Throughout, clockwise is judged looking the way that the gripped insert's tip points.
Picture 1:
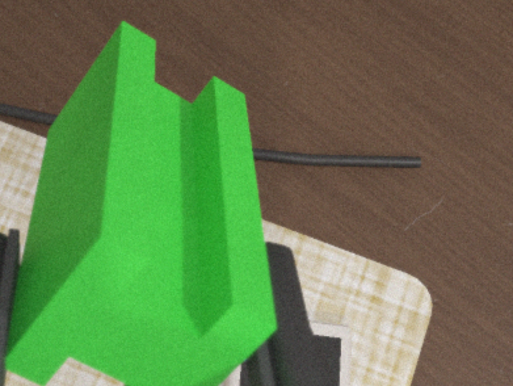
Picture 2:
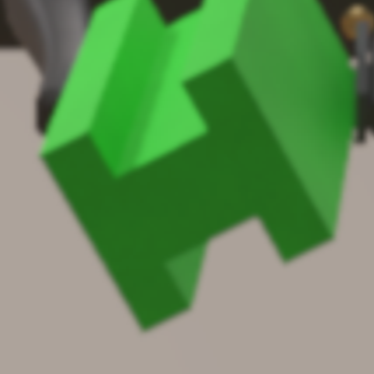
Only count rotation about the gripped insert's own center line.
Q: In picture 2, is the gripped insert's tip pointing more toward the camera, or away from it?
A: toward

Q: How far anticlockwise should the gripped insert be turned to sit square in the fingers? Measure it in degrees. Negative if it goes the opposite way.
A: 30
